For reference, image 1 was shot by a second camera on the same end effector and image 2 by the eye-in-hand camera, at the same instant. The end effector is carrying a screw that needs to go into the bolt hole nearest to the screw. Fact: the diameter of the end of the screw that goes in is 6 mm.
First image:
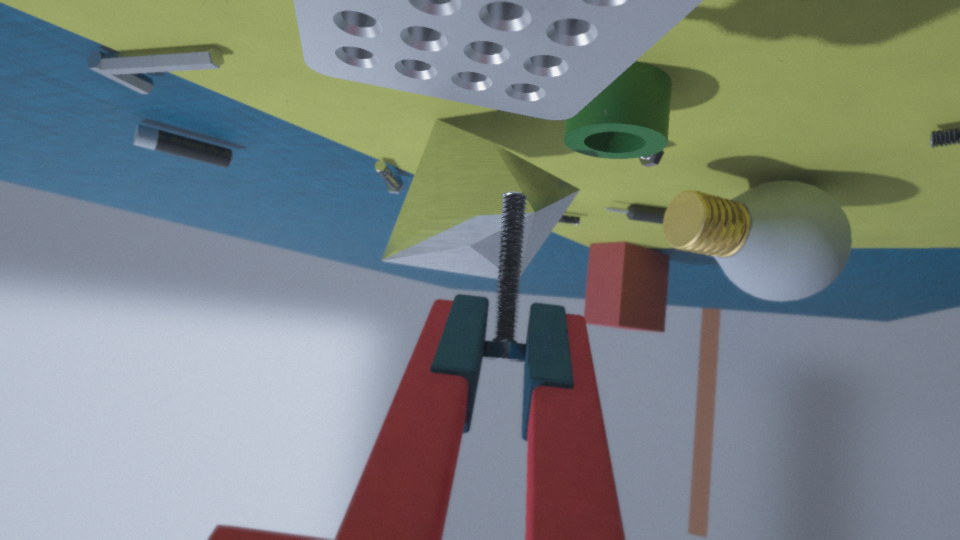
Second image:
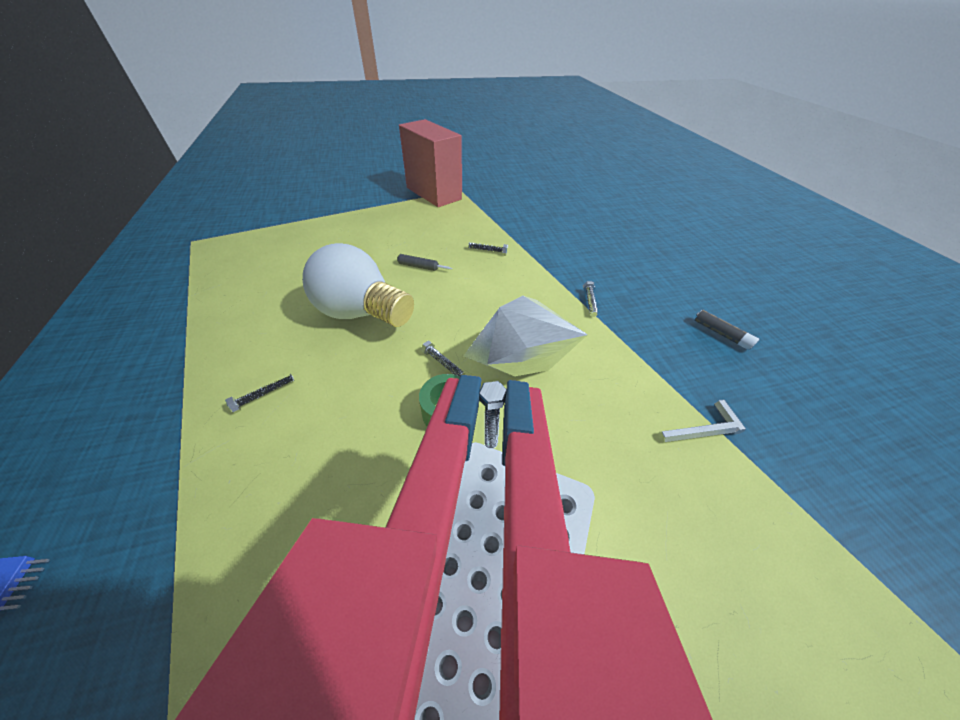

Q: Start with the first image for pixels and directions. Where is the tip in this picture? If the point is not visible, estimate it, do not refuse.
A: [514, 194]
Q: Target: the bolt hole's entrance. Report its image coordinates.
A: [525, 92]
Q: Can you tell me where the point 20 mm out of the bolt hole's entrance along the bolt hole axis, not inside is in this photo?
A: [516, 175]
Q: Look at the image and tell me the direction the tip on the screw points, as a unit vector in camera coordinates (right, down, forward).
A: [0.07, -0.99, 0.12]
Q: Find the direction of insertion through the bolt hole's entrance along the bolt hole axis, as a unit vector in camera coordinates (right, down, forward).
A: [0.10, -0.99, 0.11]
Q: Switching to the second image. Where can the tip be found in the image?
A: [491, 442]
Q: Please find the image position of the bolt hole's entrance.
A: [487, 473]
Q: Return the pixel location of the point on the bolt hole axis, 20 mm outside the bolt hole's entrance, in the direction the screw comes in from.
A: [489, 454]
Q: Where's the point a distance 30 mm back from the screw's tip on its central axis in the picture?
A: [492, 405]
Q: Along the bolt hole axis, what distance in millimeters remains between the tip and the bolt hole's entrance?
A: 23.7 mm
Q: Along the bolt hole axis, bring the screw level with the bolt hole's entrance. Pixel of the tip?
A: [488, 465]
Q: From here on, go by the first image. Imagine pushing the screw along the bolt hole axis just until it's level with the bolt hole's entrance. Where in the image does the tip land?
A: [524, 98]
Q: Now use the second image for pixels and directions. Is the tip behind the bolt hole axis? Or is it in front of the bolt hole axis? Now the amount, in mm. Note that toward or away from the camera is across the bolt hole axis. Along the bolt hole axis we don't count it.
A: Behind, 3.6 mm
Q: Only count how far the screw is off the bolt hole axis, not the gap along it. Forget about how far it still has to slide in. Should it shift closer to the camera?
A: Yes
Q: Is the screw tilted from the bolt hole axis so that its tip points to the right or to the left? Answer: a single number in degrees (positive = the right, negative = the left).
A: 1.8
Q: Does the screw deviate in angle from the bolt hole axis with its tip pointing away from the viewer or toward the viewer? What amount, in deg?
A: Away, 0.5°
